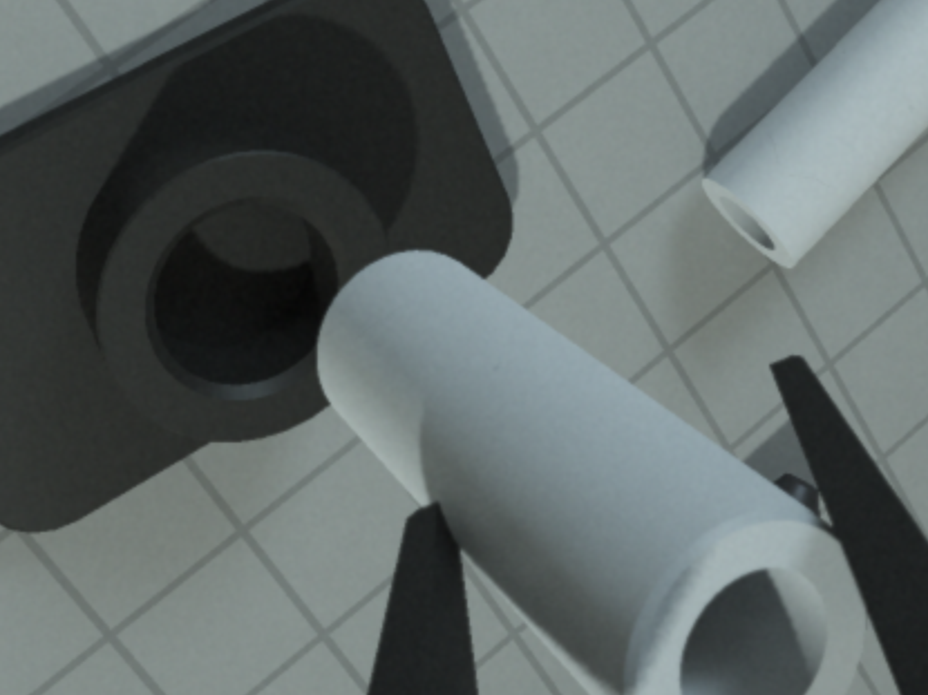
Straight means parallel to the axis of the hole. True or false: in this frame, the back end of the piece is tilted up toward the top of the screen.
True
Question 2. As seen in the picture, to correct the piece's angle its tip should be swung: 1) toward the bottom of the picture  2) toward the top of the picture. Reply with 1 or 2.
2
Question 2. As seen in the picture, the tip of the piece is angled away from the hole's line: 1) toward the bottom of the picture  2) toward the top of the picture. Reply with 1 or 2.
1
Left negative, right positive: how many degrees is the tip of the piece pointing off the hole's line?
-2°
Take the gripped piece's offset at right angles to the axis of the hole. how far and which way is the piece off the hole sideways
5.5 mm right
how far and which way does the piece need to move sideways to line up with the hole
5.5 mm left
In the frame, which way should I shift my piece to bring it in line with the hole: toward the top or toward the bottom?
bottom
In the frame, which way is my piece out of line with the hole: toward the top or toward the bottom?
top
